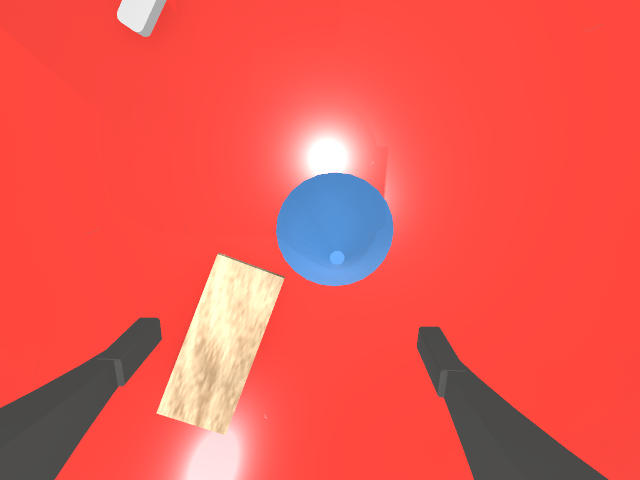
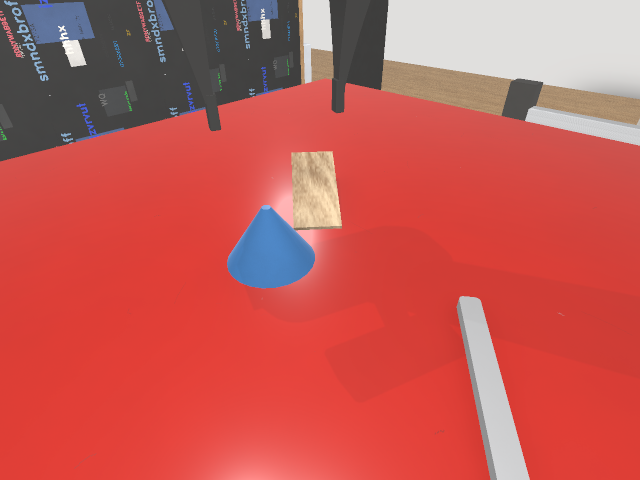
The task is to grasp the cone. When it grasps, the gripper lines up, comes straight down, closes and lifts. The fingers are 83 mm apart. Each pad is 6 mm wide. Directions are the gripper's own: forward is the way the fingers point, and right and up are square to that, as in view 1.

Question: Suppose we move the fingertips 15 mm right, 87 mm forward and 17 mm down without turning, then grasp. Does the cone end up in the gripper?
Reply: No
